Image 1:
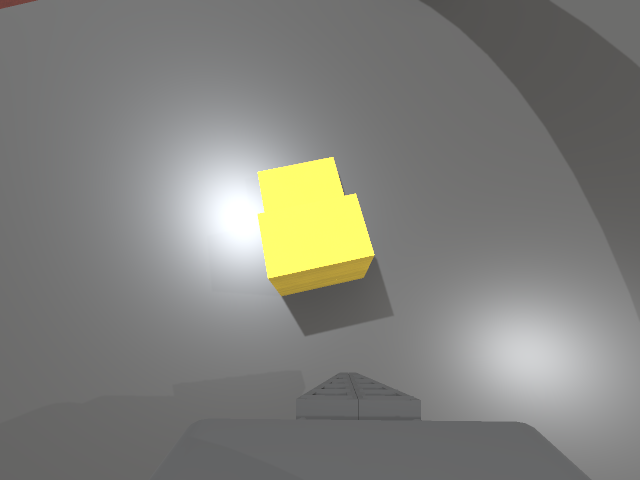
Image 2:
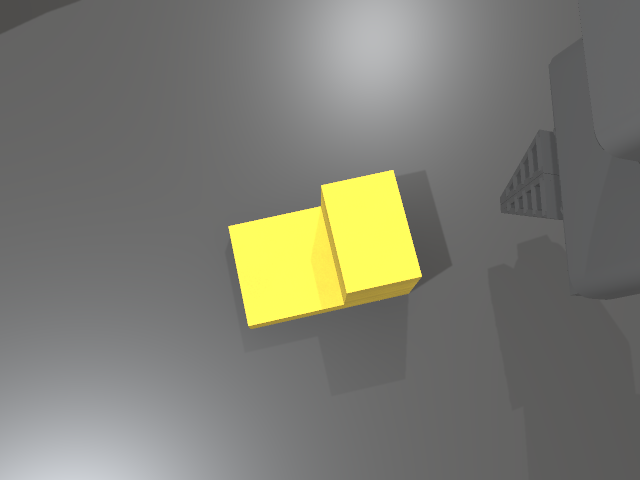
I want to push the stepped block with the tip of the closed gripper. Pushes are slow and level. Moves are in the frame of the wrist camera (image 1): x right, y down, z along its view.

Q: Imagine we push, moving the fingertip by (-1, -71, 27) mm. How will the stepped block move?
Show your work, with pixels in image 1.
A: The push goes from (348, 382) to (341, 230).
In image 1, it goes mostly up.
The center of mass is at (311, 233). Projected to the push's height, it's at (310, 224).
The push's line passes right of the center of mass.
Pushing up, right of the center of mass, turns it counterclockwise.
Answer: It slides, and turns counterclockwise by about 15° (seen from above).
